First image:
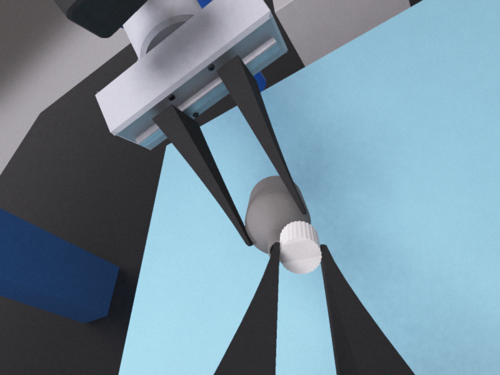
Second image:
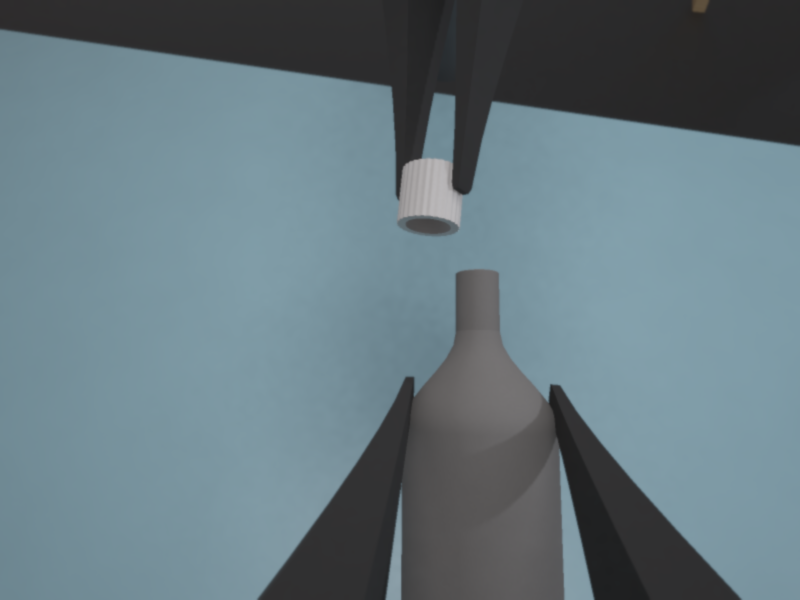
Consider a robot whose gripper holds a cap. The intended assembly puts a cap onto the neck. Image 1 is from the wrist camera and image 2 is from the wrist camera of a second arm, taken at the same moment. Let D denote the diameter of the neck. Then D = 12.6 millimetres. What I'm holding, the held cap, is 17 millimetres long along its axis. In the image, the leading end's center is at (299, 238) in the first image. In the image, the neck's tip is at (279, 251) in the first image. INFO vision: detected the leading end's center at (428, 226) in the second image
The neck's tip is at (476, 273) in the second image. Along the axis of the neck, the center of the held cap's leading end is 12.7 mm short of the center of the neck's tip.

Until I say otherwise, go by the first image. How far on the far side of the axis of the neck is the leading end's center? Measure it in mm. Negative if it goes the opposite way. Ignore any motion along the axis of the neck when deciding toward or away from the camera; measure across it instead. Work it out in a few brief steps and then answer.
The first image: leading end at (299, 238), neck at (279, 251)
The second image: leading end at (428, 226), neck at (476, 273)
Let g be the gap along the axis, d the offset away from the first image's camera, and s the offset to the right in the first image
s ≈ 10.3 mm
In the first image it looks -5.5 mm out along the axis: 0.41 g + 0.91 d - 0.07 s = -5.5
In the second image it looks 13.7 mm out along the axis: 0.98 g - 0.18 d - 0.07 s = 13.7
Solving: g = 12.7 mm, d = -11.0 mm
Answer: -11.0

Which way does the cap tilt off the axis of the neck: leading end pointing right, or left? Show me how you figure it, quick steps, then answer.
Leading end at (299, 238)
10 mm back along its center line: (299, 248)
If it were straight, that would be at (300, 246)
The difference has a component of 1.4 px left
At about 2.26 px/mm, that's 1.4 / 2.26 = 0.6 mm
Its tail end leans asin(0.6 / 10) = 3° that way, so its leading end points right
Answer: right

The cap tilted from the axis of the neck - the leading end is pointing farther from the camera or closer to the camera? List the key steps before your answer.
If it were straight, the cap would be seen about 22° from end-on
It's seen about 27° from end-on
Its tail end leans 27 - 22 = 5° farther from the camera, so its leading end points closer to the camera
Answer: closer
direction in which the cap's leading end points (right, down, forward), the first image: [0.10, -0.32, 0.94]
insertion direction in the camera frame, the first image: [0.05, -0.23, 0.97]
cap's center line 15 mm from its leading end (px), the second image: (432, 177)
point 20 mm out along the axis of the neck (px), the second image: (476, 206)
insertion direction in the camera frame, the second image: [-0.01, 0.99, -0.15]
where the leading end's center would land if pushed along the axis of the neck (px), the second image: (428, 269)
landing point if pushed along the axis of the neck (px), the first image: (296, 228)

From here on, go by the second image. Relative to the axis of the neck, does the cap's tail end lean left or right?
right

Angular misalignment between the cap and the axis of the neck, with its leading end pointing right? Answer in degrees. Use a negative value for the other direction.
-5
